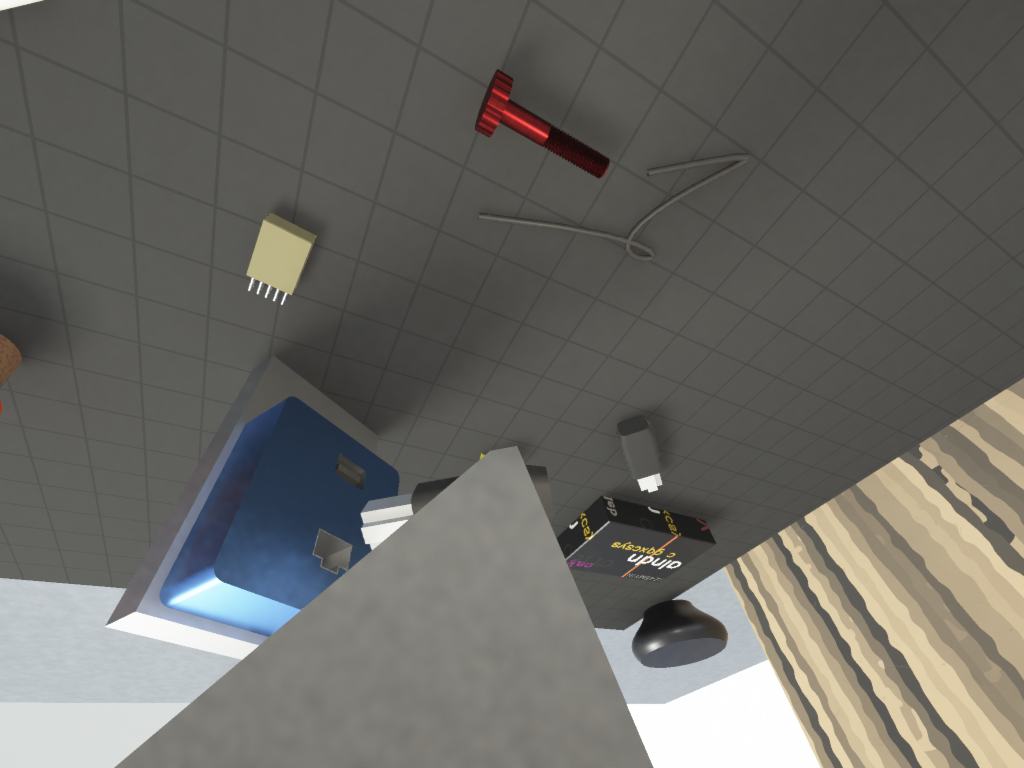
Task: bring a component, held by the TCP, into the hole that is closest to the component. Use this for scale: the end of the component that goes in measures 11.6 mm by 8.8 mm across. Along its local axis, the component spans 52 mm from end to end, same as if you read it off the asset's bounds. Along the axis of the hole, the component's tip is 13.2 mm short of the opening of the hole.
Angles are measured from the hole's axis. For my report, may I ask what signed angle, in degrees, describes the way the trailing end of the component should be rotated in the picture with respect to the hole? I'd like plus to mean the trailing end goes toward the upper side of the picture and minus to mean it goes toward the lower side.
+14°
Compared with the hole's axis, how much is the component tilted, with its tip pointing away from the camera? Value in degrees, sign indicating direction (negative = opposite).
-16
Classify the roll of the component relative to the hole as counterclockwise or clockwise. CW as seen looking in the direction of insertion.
clockwise
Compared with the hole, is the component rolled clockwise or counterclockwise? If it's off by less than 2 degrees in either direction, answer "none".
clockwise
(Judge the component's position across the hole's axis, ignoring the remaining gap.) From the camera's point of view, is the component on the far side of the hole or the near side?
The far side
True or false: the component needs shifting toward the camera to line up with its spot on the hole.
True
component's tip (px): (369, 525)
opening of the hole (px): (333, 549)
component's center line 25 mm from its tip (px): (455, 510)
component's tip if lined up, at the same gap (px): (368, 533)
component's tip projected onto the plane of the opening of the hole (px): (334, 541)
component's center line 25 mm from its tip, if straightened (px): (440, 492)
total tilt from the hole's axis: 21 degrees
